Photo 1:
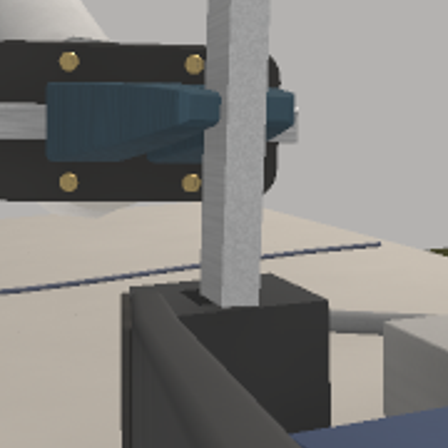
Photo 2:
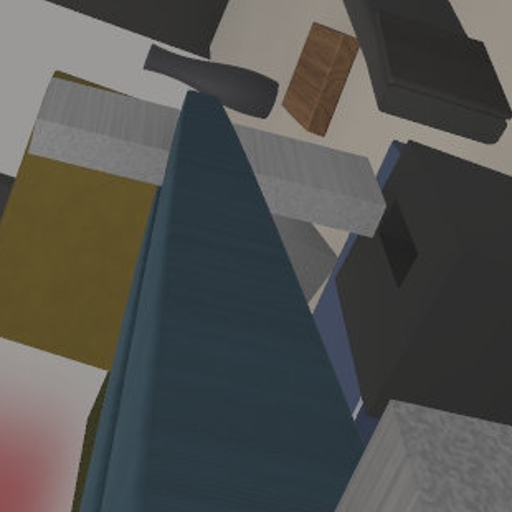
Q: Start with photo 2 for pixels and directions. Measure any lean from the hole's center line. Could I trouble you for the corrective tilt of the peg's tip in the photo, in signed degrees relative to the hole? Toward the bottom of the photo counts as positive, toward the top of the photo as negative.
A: +5.0°
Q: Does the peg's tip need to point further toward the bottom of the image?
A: Yes
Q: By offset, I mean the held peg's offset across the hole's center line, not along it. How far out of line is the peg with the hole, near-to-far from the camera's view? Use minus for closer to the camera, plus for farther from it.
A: +12 mm
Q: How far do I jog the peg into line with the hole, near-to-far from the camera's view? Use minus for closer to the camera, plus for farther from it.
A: -12 mm
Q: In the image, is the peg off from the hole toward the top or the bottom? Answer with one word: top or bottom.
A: top
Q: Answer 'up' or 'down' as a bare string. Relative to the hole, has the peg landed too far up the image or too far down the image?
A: up
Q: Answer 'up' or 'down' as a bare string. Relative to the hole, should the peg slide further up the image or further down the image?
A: down
